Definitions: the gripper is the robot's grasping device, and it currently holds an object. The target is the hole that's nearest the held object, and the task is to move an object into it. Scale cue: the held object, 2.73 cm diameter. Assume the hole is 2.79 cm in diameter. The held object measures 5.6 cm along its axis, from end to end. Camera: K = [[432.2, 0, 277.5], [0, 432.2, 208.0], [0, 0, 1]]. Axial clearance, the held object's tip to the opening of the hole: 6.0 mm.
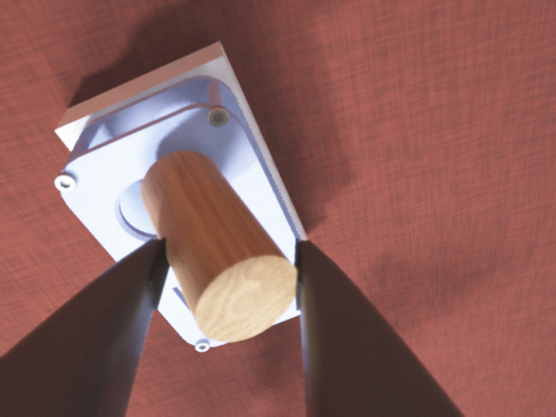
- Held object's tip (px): (181, 187)
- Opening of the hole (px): (159, 211)
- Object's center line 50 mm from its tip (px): (240, 284)
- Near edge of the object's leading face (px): (183, 150)
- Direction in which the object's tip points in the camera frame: [-0.45, -0.52, 0.72]
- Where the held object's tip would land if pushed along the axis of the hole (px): (182, 178)
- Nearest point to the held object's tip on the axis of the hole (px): (158, 221)
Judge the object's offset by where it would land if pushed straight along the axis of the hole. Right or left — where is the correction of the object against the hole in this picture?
Left
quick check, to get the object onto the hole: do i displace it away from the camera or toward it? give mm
away from the camera, 14.5 mm
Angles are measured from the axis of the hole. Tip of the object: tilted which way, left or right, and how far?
17.1° to the left
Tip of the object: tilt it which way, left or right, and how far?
17.1° to the right
